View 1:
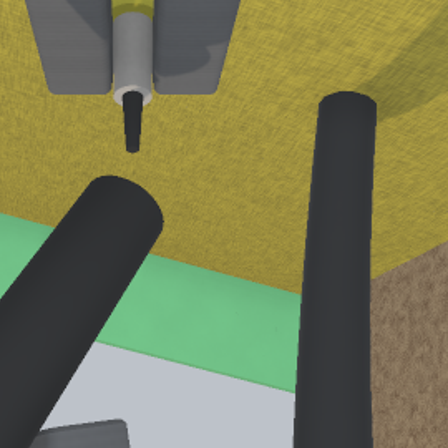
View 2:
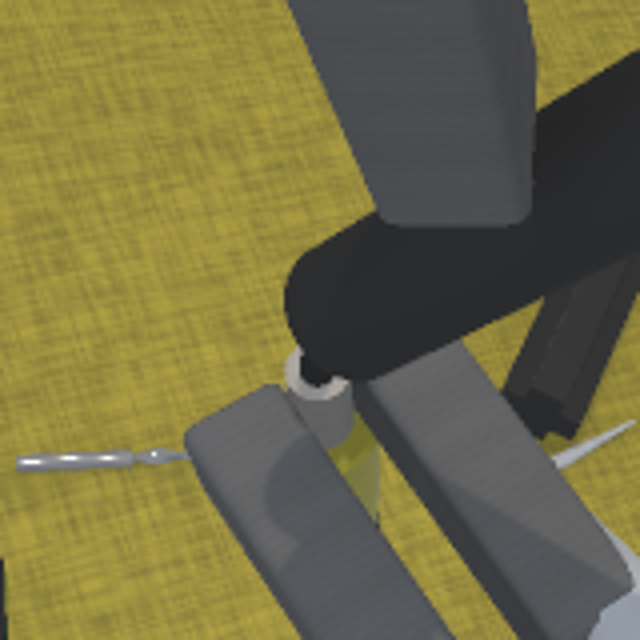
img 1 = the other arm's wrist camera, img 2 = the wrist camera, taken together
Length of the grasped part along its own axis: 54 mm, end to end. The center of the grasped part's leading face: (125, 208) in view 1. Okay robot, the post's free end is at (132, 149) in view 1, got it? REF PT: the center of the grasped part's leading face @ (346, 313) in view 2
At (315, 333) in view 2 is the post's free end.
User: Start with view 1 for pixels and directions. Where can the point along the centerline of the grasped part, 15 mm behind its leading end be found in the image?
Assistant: (67, 292)
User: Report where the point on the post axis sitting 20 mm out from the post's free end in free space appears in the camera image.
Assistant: (132, 285)
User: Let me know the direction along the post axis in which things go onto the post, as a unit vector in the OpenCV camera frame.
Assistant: [0.00, -0.87, 0.49]
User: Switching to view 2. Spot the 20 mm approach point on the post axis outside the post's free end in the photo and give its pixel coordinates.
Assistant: (307, 233)
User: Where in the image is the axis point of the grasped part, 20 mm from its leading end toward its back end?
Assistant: (499, 230)
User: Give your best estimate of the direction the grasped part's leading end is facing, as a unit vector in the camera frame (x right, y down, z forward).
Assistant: [-0.68, 0.25, 0.68]
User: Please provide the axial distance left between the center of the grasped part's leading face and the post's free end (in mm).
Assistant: 10.8
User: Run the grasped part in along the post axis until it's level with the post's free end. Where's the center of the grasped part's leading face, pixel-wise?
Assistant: (347, 361)
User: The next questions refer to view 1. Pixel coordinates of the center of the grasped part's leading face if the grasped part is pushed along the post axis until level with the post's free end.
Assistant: (125, 136)
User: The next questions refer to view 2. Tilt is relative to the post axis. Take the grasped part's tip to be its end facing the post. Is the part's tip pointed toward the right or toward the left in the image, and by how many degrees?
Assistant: Toward the left, 32°
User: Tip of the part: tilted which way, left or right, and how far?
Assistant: 32° to the left
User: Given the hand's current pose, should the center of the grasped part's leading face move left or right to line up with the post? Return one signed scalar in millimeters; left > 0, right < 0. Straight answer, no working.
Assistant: +2.6
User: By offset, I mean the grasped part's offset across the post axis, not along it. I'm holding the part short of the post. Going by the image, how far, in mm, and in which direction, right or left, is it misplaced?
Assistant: 2.6 mm, right
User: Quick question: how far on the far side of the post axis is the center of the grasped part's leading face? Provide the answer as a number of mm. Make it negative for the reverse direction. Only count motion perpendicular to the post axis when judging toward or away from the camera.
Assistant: -2.6
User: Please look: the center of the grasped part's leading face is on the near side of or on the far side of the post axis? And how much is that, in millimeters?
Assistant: 2.6 mm to the near side
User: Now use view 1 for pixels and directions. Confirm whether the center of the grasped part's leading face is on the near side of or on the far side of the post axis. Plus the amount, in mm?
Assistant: 3.5 mm to the near side
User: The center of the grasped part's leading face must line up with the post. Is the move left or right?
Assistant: right
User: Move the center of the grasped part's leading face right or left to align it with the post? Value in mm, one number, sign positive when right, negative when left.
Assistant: +1.0
